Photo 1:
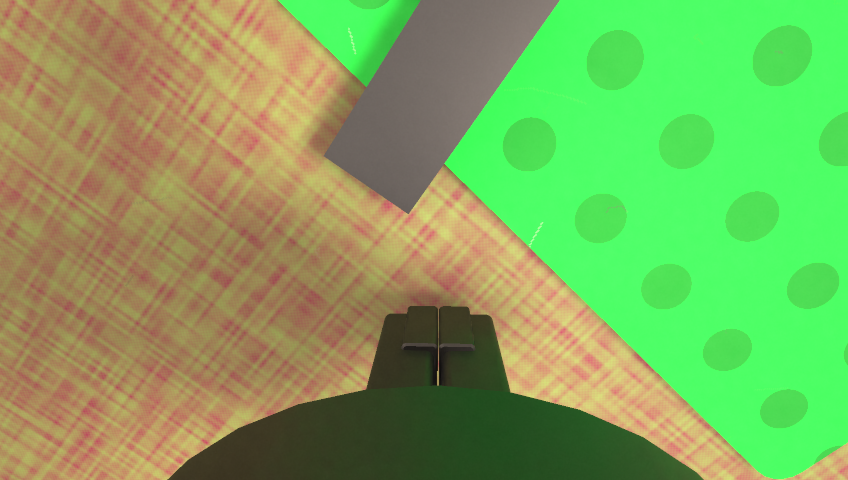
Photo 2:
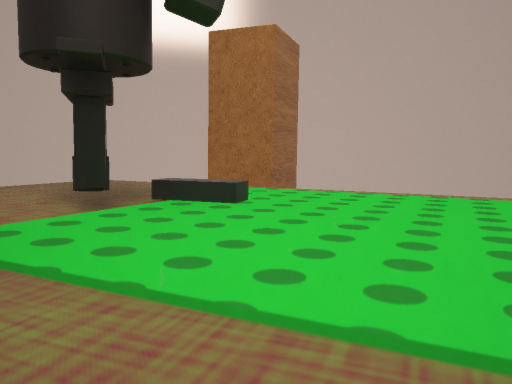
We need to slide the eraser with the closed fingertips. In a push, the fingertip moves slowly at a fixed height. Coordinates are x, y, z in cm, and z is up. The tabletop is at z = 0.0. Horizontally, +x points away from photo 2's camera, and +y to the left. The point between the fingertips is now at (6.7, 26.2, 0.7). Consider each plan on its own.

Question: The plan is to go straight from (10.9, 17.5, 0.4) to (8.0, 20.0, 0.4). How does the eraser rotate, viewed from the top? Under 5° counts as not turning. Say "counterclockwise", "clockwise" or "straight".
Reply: clockwise

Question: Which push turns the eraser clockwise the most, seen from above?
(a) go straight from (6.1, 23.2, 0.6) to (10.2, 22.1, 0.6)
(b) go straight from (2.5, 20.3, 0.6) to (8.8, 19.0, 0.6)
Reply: (a)

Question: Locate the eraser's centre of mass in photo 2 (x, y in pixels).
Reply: (200, 189)

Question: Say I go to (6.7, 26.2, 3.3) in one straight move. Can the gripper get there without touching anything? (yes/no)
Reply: yes

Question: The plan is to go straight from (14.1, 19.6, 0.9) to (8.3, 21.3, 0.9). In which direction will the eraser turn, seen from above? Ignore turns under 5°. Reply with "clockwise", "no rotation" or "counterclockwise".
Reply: counterclockwise

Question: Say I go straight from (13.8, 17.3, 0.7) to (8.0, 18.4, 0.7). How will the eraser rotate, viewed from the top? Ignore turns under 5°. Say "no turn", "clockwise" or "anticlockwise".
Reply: clockwise

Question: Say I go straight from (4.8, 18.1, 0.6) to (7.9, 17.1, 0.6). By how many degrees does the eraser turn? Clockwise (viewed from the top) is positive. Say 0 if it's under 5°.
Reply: -34

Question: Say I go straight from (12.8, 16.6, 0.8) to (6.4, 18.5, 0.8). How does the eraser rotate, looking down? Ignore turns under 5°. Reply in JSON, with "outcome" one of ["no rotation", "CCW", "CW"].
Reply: {"outcome": "CW"}

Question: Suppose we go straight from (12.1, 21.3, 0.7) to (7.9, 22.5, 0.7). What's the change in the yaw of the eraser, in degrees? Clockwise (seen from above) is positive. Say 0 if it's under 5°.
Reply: -59

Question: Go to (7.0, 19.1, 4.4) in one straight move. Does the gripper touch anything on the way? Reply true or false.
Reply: false

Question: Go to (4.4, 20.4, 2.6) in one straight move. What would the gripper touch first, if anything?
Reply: Nothing

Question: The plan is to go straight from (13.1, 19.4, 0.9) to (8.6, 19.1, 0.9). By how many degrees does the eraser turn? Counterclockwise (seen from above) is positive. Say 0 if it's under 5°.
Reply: -38

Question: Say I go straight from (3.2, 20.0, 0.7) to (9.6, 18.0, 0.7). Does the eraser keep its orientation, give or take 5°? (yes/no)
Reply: no

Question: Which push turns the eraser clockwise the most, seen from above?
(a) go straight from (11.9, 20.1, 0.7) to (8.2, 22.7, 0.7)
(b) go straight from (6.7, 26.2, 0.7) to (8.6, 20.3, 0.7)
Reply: (b)
